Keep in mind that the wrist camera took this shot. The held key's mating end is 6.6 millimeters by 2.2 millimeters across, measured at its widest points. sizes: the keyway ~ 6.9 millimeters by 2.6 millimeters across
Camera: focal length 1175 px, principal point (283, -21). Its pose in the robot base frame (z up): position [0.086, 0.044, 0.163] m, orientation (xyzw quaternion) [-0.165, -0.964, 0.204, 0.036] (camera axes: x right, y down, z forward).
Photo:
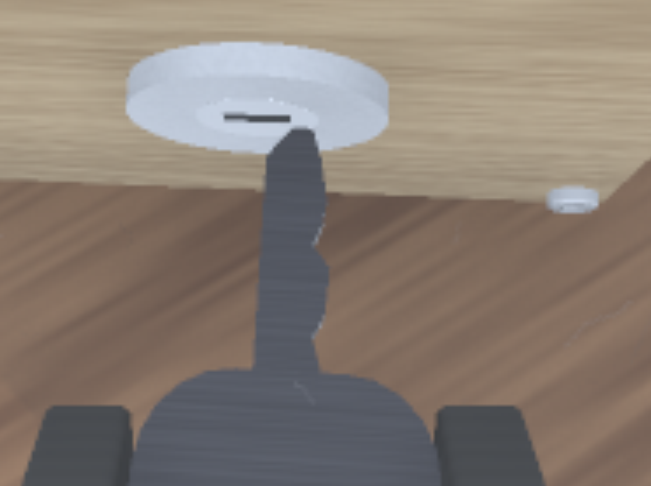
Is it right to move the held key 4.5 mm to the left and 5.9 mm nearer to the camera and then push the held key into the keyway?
Not yet. That move goes the wrong way. Tilt the held key's tail end 6° further from the camera, pivoting on its tip. Shift the held key 4.5 mm to the left and 5.9 mm further from the camera. Then guide it straight in.
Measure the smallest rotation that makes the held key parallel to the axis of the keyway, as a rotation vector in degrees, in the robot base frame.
[-6, 2, 1]
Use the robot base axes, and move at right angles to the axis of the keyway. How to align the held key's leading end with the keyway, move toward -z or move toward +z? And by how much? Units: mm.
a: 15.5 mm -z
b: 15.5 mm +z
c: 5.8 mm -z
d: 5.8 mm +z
c
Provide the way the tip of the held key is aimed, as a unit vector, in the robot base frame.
[-0.38, -0.92, -0.11]
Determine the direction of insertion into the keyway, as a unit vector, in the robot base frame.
[-0.37, -0.93, 0.00]
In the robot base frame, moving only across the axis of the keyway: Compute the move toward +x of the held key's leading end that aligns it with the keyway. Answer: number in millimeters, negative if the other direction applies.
4.3
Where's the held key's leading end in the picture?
(302, 132)
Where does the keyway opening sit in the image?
(257, 118)
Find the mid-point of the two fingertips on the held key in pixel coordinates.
(283, 456)
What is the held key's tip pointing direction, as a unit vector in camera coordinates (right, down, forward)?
[0.05, -0.87, 0.50]
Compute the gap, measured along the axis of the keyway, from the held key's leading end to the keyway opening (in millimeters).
3.1 mm
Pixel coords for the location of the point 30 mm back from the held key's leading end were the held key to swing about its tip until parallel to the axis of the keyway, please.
(290, 468)
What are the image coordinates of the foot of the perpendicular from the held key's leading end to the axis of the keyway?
(255, 147)
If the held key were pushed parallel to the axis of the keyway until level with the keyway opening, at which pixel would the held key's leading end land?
(303, 102)
